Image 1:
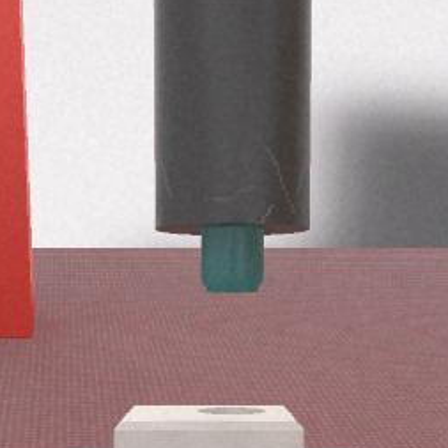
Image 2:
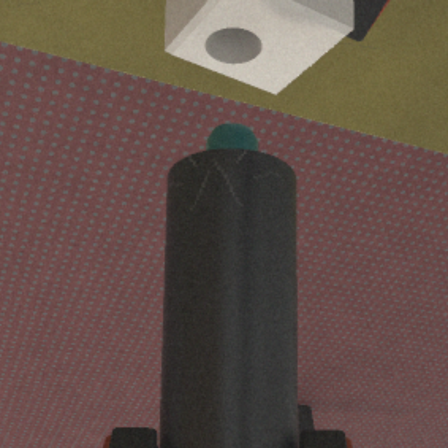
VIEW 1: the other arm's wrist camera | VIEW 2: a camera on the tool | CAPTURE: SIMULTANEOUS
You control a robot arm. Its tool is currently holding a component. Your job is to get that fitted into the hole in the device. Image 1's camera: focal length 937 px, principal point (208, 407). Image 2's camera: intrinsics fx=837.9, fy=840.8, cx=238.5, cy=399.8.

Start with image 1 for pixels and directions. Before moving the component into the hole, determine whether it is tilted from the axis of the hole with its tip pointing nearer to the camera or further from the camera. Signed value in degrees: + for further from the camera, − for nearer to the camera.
0

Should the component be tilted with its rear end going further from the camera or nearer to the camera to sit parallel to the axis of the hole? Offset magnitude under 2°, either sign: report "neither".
neither

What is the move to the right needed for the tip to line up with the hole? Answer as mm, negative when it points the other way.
0.0
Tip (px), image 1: (231, 292)
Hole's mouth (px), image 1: (231, 410)
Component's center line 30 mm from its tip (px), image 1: (232, 53)
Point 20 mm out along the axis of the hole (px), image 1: (232, 257)
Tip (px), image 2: (232, 134)
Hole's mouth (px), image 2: (233, 46)
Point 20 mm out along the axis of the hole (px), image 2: (232, 160)
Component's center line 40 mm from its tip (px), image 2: (229, 383)
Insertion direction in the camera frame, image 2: [0.01, -0.98, 0.22]
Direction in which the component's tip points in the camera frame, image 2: [0.01, -0.98, 0.22]
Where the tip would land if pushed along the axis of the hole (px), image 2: (233, 46)
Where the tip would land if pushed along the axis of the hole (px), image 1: (231, 410)
